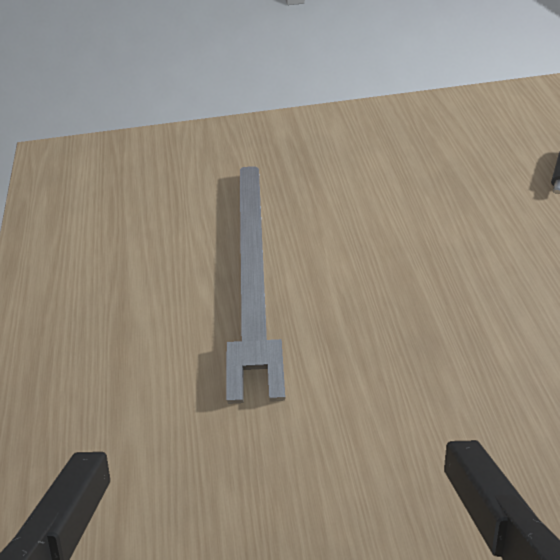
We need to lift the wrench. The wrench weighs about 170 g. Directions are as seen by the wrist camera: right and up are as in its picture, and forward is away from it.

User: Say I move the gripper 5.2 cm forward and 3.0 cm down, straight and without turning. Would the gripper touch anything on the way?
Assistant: No

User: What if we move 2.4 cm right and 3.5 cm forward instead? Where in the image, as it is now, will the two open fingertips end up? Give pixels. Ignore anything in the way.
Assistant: (210, 424) and (469, 417)

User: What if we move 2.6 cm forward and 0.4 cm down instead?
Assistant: (140, 445) and (415, 437)
